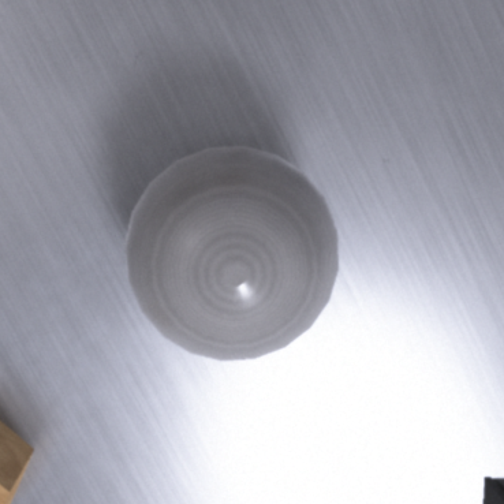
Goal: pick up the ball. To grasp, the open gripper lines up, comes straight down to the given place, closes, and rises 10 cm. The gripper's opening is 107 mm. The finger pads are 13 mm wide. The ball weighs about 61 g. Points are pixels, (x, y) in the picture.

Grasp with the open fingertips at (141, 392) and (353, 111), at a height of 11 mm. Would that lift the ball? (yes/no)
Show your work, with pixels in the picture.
Way in: clear.
The fingers overlap it by 46 mm from their tips.
Width at the pads: 57 mm
Once gripped, the pads press on it head-on.
Weight: about 61 g
Center of mass: (231, 252), 6 mm horizontally from the middle of where it's gripped
The pads can hold that.
Answer: yes
